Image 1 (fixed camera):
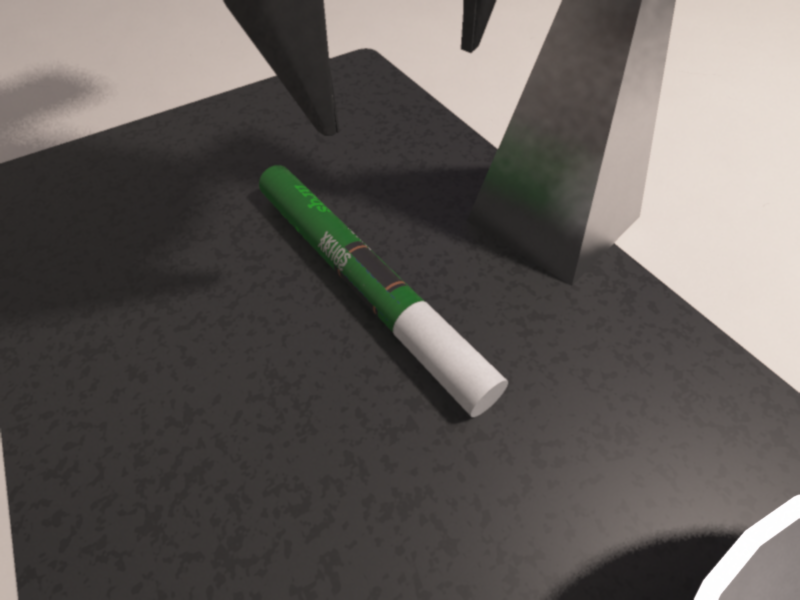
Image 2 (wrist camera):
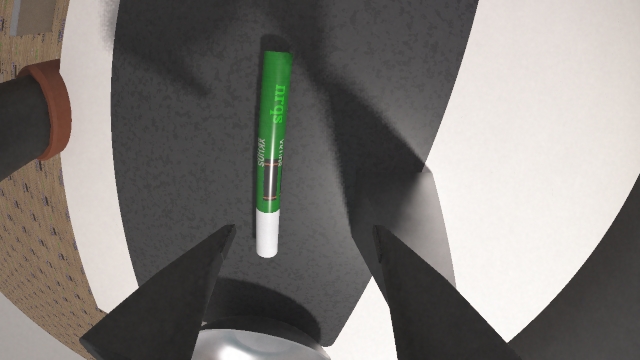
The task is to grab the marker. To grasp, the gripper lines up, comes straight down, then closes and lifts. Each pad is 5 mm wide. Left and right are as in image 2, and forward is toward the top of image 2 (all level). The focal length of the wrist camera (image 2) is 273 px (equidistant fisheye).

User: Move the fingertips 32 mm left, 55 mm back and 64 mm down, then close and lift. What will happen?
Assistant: It's held firmly, and lifts cleanly.

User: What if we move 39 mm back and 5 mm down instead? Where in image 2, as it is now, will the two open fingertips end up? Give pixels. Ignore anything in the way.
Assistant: (251, 281) and (362, 283)

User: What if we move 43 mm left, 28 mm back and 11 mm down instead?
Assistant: (179, 252) and (279, 259)

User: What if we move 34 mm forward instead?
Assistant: (223, 154) and (380, 152)

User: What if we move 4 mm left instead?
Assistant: (227, 227) and (363, 228)

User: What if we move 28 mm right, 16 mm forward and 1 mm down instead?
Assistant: (299, 196) and (441, 194)

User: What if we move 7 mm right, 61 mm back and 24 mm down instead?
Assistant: (274, 284) and (367, 284)

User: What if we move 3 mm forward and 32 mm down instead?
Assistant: (251, 186) and (364, 186)

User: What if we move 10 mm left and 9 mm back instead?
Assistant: (219, 242) and (348, 244)
